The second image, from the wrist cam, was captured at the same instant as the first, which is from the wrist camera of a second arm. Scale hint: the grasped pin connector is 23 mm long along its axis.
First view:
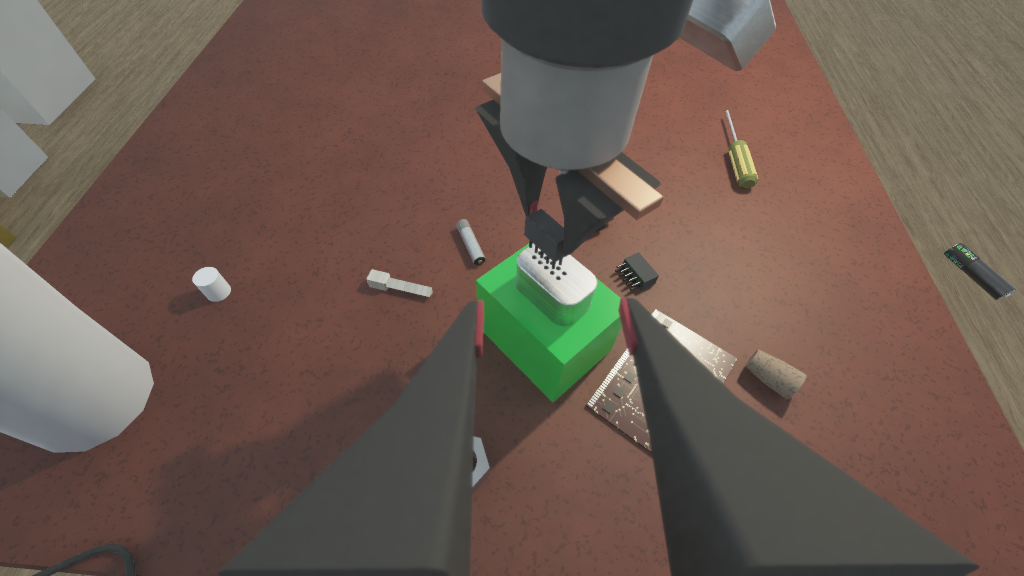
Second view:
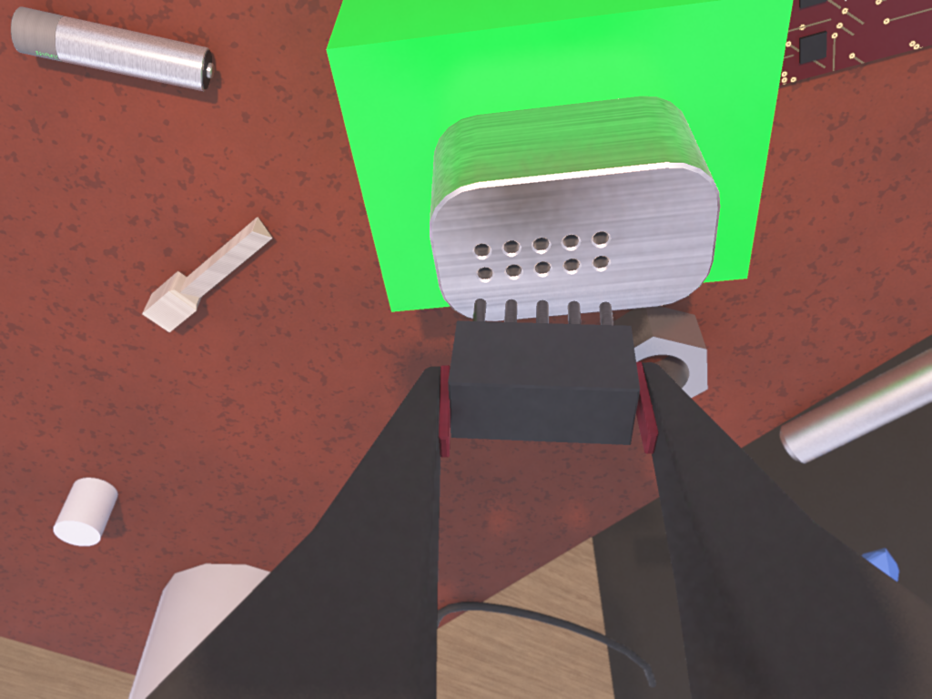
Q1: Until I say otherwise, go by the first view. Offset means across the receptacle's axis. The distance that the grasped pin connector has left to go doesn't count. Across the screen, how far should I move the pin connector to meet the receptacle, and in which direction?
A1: 3.2 mm to the right
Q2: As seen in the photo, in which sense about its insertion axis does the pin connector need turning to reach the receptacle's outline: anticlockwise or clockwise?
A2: anticlockwise
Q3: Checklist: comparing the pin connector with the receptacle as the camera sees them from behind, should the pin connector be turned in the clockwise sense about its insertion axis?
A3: No
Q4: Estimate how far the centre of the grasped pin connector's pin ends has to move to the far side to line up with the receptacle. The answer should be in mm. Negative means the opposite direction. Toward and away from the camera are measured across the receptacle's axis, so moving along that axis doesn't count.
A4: 2.3
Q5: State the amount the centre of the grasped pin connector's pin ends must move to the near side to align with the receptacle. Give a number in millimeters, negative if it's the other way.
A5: -2.3
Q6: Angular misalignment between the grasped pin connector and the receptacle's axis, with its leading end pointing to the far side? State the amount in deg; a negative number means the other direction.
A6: -5.5
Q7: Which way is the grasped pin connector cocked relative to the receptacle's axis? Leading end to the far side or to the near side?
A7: near side
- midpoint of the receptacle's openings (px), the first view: [549, 265]
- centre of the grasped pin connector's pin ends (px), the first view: [545, 255]
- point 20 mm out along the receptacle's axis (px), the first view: [552, 243]
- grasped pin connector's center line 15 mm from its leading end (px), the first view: [547, 236]
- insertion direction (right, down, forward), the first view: [-0.02, 0.56, 0.83]
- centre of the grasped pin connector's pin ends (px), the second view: [541, 317]
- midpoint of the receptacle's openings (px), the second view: [542, 257]
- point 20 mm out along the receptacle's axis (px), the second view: [551, 334]
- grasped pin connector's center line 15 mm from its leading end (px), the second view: [541, 377]
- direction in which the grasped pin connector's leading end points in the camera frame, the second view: [0.08, -0.64, 0.76]
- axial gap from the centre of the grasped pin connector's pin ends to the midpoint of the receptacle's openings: 11.4 mm
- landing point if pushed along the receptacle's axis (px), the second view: [537, 275]
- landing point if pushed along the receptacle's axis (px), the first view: [543, 267]
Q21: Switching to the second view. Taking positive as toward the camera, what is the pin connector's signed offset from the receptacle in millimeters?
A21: -3.8 mm
